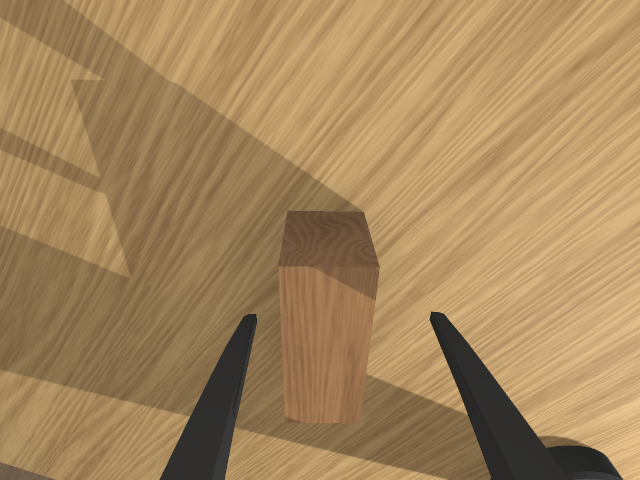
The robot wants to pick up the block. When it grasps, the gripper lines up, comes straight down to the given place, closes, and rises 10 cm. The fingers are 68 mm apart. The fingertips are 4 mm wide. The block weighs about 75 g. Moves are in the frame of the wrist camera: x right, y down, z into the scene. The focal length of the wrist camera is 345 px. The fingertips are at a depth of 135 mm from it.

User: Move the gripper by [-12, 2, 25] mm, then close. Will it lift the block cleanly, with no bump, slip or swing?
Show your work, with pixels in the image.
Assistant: Open fingertips: [240, 310] and [387, 308]
Their height above the table: 15 mm
Way in: clear.
The fingers overlap it by 28 mm from their tips.
Width at the pads: 33 mm
Once gripped, the pads press on it head-on.
Weight: about 75 g
Center of mass: [324, 318], 1 mm horizontally from the middle of where it's gripped
The pads can hold that.
Answer: Yes.

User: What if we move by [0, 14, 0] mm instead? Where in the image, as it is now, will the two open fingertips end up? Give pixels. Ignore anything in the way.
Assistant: [256, 354] and [430, 351]

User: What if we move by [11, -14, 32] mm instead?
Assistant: [291, 273] and [432, 272]
